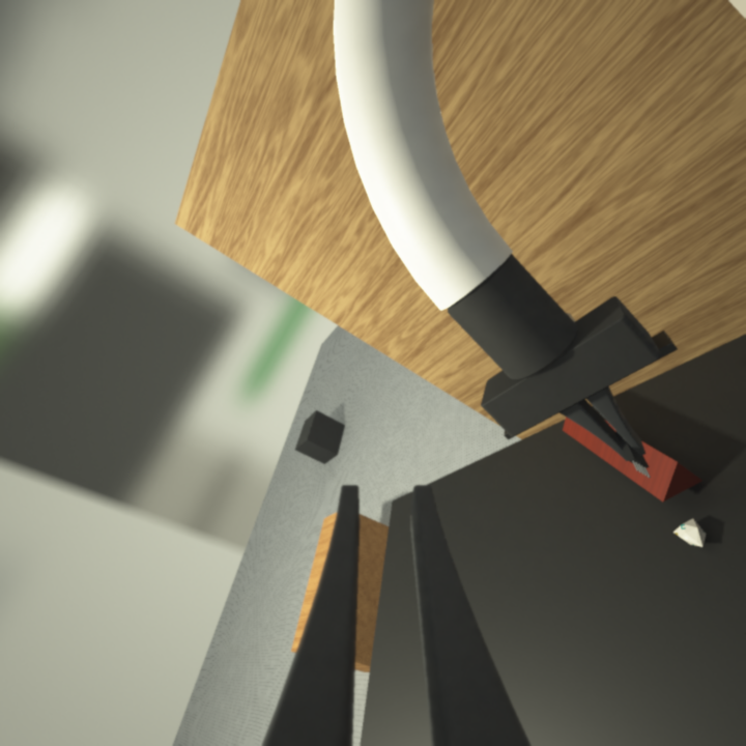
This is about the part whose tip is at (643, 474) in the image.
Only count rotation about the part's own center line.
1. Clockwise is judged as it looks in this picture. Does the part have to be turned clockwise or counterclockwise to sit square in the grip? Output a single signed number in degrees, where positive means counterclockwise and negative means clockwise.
-4.0
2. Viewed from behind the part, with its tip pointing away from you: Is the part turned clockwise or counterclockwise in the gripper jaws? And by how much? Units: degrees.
clockwise, 4.0°
